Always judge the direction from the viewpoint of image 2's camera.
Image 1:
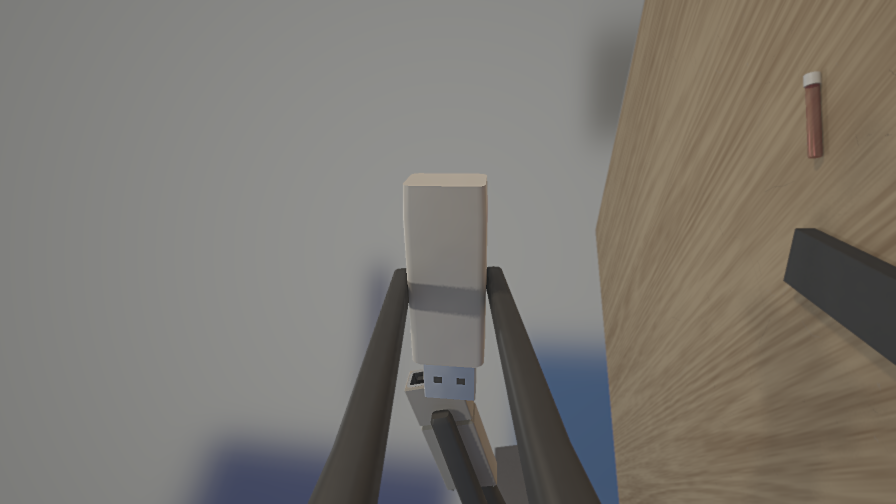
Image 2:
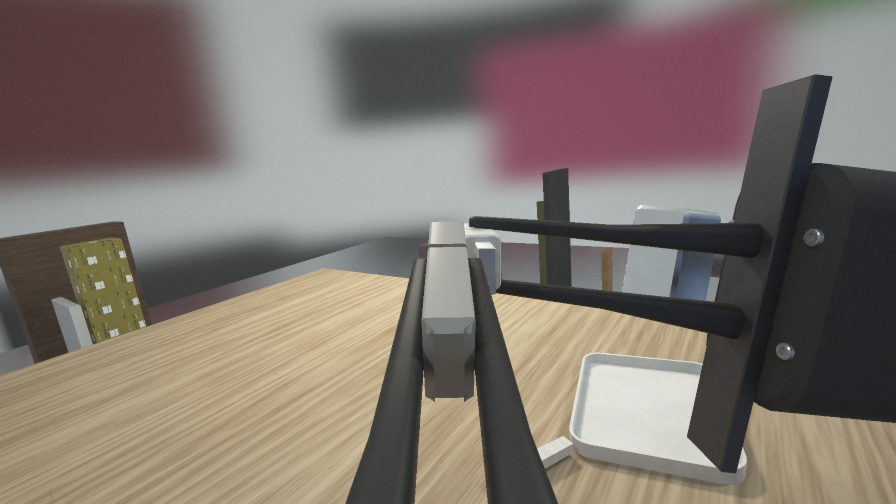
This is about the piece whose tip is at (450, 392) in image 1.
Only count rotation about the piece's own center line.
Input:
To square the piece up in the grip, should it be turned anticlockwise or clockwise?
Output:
Clockwise
